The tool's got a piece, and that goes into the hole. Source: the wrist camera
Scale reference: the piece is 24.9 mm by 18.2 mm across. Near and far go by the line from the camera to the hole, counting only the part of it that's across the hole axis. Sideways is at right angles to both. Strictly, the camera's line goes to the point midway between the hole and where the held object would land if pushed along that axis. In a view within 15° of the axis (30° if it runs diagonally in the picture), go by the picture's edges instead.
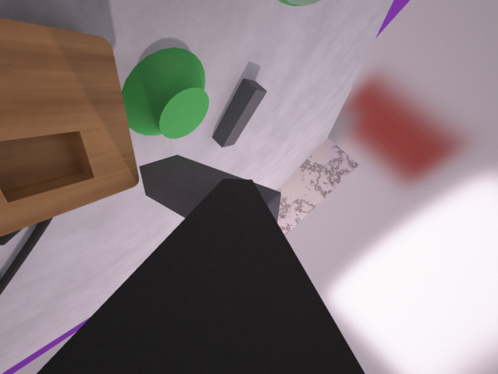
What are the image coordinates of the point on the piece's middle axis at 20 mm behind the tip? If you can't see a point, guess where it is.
(182, 183)
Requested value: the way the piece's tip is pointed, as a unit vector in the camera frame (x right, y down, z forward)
[-0.81, -0.31, 0.49]
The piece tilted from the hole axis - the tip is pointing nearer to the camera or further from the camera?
Further
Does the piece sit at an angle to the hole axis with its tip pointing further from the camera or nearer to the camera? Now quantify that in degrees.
1.8° further
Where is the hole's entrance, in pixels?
(46, 164)
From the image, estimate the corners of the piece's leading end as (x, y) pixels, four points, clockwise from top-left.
(139, 166), (175, 155), (178, 179), (145, 192)
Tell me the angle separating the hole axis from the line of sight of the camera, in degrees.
20.6
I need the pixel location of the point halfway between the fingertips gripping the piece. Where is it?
(237, 203)
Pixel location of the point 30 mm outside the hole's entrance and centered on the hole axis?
(81, 186)
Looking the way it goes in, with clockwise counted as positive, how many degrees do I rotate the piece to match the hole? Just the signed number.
+1.6
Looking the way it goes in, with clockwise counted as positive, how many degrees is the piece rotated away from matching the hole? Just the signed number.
-1.6
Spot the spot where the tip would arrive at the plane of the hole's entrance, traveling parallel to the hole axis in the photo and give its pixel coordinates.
(159, 172)
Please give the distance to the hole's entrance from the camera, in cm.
11.4 cm
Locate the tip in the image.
(161, 173)
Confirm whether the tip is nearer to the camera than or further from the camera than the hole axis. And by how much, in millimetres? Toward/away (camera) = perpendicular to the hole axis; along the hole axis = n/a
48.1 mm further
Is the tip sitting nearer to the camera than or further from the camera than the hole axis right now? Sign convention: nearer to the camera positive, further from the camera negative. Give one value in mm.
-48.1
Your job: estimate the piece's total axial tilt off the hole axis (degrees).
2.7
